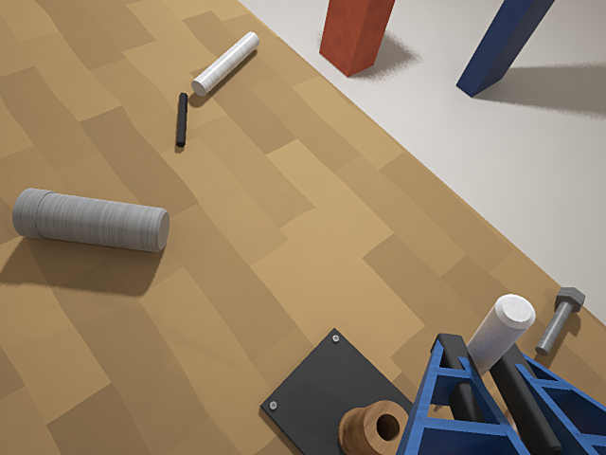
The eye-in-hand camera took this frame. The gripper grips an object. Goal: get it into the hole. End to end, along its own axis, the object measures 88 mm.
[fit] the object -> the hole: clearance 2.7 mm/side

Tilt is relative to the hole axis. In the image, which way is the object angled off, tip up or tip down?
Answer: Tip down

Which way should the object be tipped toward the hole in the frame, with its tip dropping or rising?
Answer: rising

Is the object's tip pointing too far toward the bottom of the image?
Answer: Yes

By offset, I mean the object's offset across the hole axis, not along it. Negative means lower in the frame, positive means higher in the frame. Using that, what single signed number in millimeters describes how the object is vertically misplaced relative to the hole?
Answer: +1.4 mm

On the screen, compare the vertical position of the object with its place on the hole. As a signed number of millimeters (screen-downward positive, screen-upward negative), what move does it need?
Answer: +1.4 mm

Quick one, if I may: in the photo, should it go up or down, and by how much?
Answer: Down, 1.4 mm

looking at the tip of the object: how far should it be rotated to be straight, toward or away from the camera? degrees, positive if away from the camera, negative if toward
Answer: -12.5°

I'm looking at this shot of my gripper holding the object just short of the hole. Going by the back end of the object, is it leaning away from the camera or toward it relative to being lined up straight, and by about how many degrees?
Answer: Toward the camera, 12.5°

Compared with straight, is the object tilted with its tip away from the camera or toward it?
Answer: It's tilted with its tip away from the camera.
